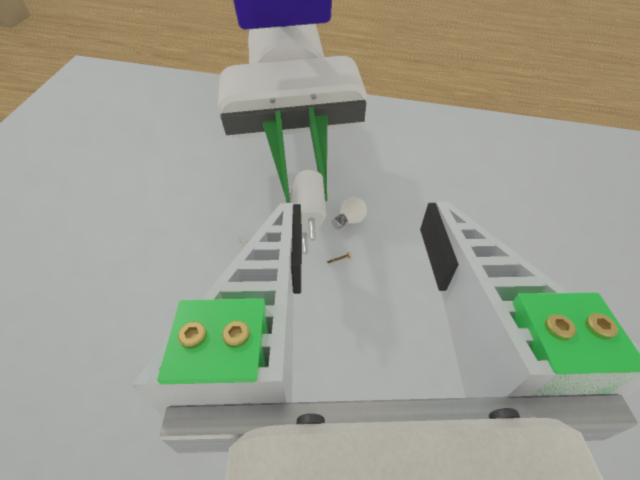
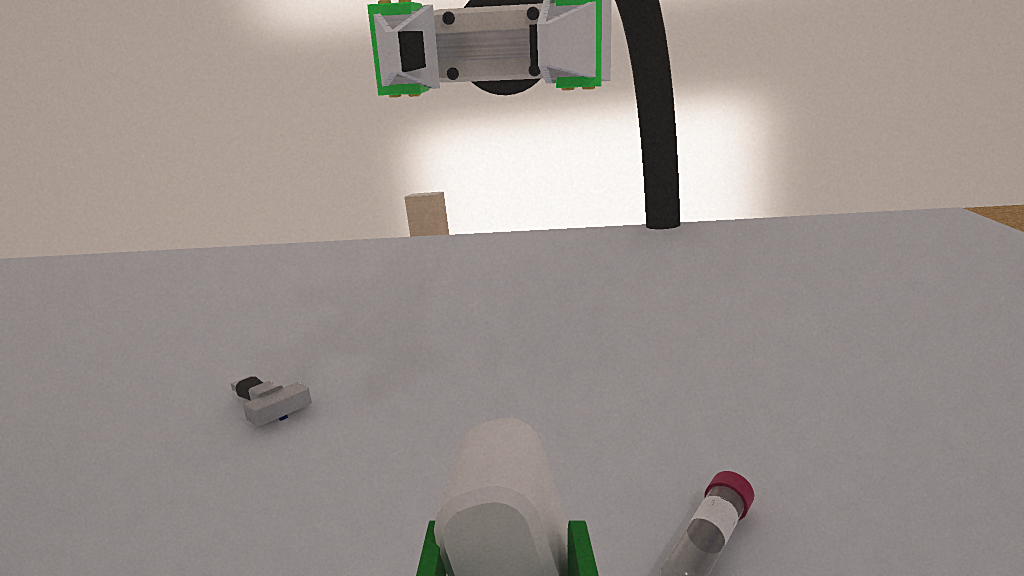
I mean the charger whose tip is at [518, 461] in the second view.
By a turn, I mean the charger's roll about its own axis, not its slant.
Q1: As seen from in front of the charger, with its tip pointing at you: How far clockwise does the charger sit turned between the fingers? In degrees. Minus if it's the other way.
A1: 17
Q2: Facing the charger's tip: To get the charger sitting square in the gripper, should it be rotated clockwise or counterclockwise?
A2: Counterclockwise
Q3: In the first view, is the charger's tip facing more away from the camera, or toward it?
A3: Toward
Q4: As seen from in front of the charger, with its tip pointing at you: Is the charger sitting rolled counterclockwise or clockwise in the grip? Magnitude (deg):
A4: Clockwise, 17 deg
